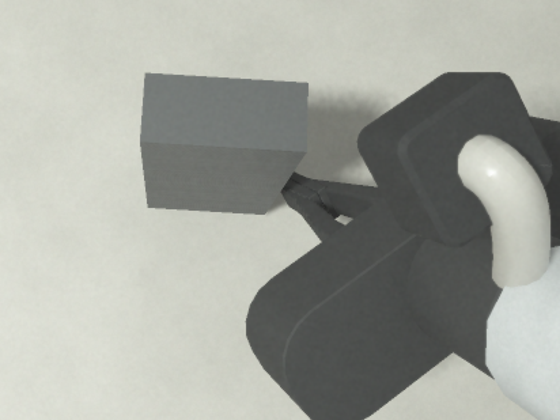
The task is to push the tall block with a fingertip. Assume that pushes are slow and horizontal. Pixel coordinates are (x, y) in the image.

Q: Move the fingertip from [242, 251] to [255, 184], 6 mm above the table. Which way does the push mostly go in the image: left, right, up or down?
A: up

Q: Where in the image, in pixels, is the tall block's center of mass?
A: [214, 155]

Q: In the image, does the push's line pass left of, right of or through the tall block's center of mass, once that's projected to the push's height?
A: Right of it

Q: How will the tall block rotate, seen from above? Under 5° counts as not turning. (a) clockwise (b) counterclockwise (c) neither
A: b
